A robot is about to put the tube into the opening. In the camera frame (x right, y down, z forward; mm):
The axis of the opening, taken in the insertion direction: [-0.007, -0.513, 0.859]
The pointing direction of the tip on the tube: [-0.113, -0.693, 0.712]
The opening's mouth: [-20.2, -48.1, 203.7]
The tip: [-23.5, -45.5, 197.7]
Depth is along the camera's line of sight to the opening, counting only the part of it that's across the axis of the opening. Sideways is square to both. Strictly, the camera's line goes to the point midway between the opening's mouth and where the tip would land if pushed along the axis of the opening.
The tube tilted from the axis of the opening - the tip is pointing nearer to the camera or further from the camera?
nearer
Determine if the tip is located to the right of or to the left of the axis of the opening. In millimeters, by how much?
3 mm left
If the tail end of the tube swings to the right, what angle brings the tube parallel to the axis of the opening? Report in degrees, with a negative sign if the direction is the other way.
-10
